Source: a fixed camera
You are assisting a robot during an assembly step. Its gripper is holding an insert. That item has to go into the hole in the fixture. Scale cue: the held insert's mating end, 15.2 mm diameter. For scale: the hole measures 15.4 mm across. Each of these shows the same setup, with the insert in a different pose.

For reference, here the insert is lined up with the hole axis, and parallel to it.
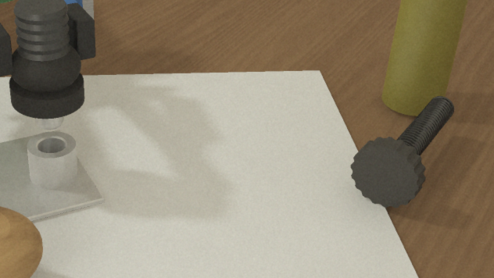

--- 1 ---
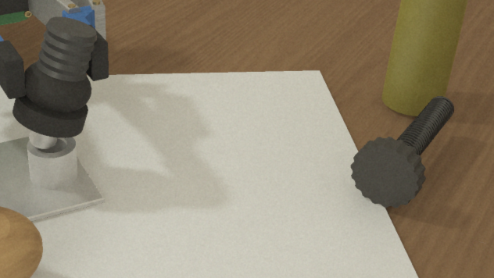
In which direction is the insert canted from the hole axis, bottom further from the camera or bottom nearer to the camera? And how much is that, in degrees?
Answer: 4° nearer

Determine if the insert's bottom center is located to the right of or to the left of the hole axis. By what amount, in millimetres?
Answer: 5 mm left

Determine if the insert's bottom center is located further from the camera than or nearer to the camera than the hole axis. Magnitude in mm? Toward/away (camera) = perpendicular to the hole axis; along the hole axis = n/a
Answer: 1 mm nearer
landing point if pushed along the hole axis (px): (41, 146)

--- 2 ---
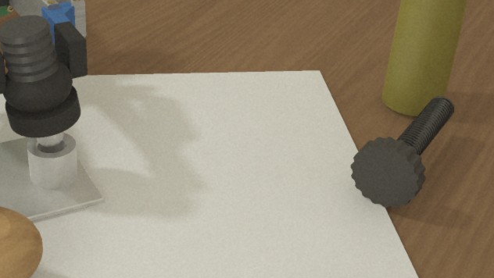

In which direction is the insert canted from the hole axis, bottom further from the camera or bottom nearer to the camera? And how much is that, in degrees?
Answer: 0°

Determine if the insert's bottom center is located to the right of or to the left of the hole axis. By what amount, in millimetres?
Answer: 0 mm

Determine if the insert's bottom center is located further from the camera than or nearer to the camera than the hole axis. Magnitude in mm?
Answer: 0 mm
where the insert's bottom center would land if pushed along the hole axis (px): (51, 144)

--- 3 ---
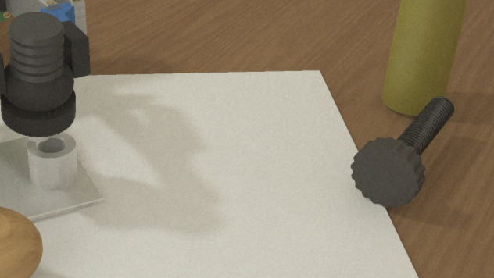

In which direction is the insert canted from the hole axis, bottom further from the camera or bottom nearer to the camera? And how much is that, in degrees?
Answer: 8° further

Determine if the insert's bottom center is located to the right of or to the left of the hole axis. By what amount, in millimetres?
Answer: 6 mm left

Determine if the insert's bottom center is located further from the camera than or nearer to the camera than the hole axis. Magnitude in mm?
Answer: 4 mm nearer
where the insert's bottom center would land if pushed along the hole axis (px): (40, 149)

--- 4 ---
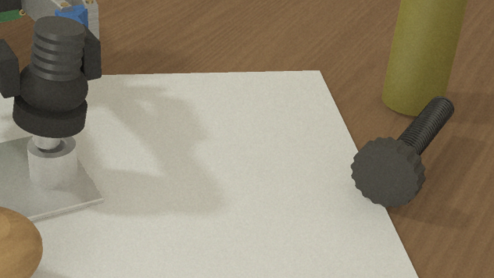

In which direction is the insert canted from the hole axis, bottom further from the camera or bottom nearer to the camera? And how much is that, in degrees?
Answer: 2° nearer

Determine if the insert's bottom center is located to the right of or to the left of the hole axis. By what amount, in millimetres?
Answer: 3 mm left

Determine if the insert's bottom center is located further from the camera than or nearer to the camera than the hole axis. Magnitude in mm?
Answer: 2 mm nearer
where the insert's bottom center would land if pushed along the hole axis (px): (46, 147)

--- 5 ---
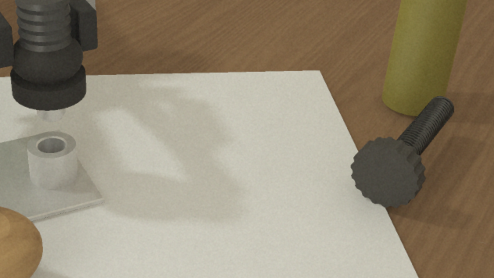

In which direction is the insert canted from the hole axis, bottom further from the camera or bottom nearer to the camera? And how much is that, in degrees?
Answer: 0°

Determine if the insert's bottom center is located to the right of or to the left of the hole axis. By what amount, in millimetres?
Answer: 1 mm right

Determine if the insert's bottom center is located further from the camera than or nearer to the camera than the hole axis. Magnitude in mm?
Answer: 1 mm nearer
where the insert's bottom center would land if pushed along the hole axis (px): (53, 145)

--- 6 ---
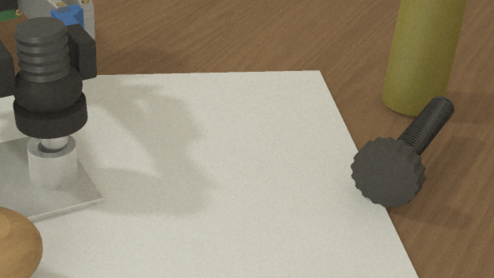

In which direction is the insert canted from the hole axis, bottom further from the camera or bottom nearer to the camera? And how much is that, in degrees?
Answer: 2° nearer

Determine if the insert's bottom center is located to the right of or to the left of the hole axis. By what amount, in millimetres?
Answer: 2 mm right

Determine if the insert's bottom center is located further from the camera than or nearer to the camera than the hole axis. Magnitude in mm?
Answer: 1 mm nearer
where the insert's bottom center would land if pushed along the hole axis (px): (55, 145)

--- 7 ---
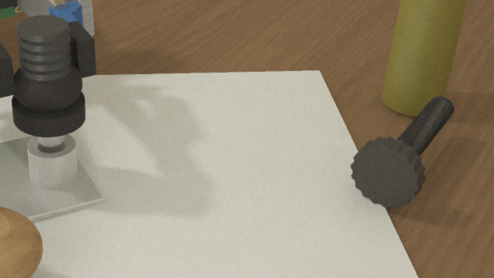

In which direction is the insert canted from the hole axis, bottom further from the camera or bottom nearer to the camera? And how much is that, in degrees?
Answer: 0°

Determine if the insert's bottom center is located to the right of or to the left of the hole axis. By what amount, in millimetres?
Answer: 0 mm

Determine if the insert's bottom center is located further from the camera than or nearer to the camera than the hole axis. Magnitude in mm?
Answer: 0 mm
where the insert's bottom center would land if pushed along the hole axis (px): (51, 144)
